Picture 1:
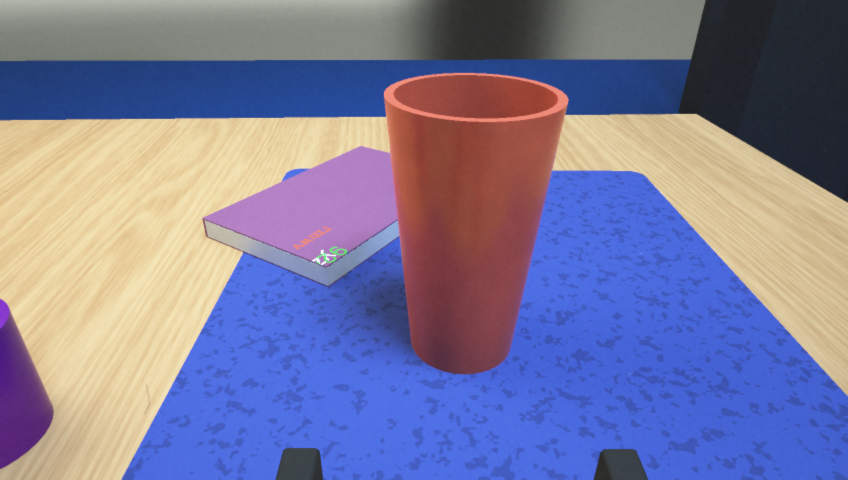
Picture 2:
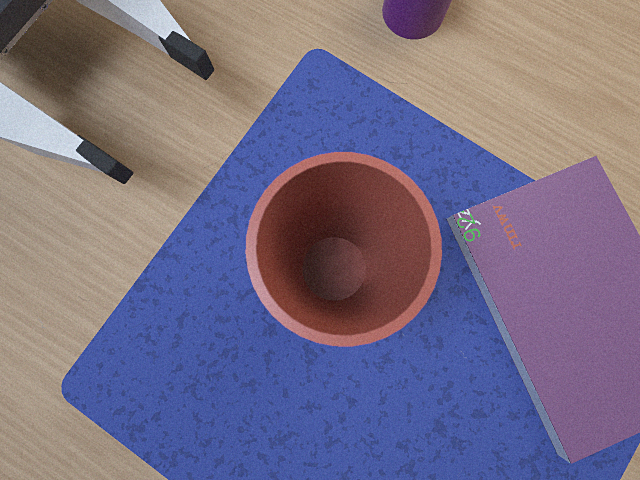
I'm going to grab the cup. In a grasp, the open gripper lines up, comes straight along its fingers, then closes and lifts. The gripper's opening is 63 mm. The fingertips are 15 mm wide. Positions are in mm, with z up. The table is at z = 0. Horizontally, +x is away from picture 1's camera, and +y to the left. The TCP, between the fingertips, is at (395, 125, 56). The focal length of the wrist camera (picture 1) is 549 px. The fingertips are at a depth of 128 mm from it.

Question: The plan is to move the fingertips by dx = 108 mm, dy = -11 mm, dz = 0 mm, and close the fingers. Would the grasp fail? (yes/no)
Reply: no
